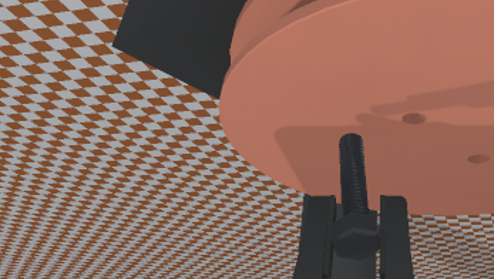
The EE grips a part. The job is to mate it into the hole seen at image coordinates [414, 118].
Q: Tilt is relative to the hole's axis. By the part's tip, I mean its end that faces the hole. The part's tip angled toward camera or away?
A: away

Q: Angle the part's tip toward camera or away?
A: toward

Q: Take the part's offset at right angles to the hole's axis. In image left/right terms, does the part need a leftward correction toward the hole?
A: No

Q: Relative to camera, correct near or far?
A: Far

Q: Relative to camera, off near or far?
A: Near

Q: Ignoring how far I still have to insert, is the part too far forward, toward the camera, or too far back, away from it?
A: It's too far forward.

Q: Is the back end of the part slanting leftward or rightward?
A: It slants rightward.

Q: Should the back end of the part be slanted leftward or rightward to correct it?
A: It should be slanted leftward.
